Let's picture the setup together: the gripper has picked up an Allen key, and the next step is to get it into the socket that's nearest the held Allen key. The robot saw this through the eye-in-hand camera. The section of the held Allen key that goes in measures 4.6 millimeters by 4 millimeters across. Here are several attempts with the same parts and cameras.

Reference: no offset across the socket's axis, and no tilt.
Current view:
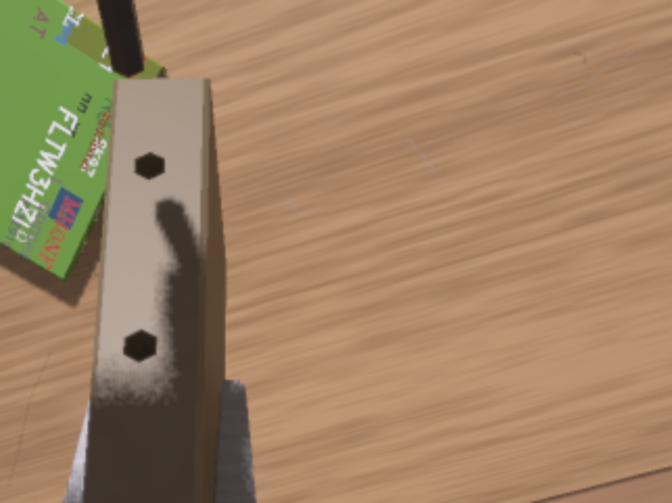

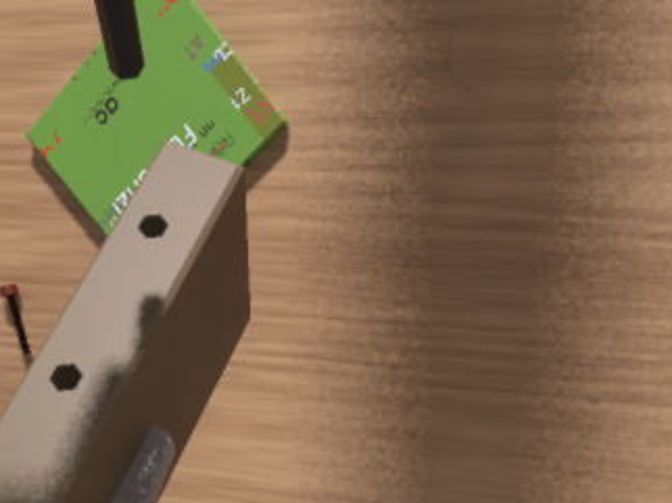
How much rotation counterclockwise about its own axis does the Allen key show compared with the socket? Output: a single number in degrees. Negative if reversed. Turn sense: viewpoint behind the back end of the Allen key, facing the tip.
4

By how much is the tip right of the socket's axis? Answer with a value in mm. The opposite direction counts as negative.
1.1

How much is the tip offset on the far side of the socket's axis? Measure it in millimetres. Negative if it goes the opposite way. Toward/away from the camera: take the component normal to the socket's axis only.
-0.4

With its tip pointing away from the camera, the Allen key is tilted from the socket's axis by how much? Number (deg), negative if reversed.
-1
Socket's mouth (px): (153, 226)

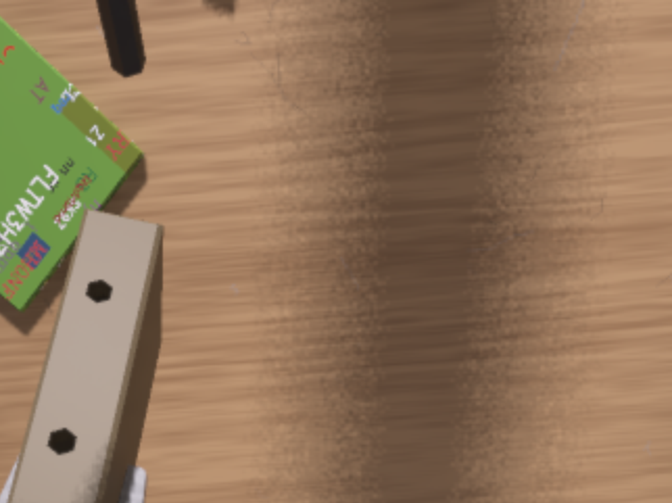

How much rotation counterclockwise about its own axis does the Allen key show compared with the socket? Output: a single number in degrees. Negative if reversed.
-2

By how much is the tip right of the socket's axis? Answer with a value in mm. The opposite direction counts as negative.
7.2

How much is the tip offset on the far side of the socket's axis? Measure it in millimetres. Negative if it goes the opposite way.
2.5

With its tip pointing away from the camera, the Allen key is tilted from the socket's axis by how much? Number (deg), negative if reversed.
-2
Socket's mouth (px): (99, 291)

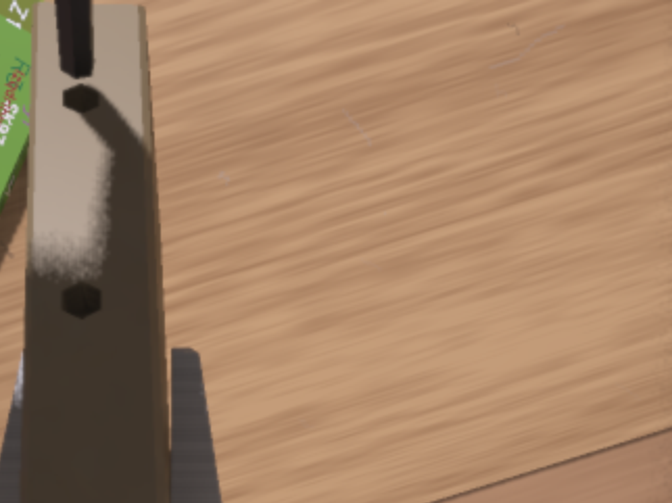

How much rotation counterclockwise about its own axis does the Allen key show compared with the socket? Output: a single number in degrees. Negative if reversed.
-8

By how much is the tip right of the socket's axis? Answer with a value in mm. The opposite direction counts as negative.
0.2

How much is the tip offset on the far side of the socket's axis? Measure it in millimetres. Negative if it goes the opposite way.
1.7
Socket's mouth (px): (80, 98)

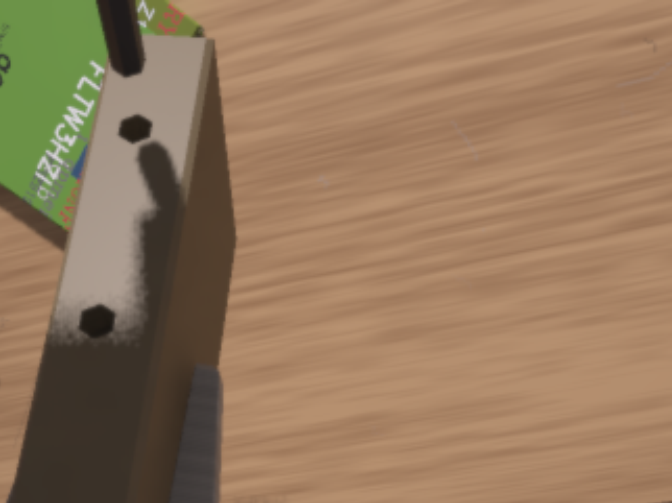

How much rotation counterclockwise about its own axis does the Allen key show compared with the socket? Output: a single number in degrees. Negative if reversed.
-3

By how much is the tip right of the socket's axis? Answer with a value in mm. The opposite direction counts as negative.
1.3

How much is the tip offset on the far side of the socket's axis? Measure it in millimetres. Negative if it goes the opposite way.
0.2

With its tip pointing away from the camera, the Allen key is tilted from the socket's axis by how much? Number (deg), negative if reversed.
-1
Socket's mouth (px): (135, 128)
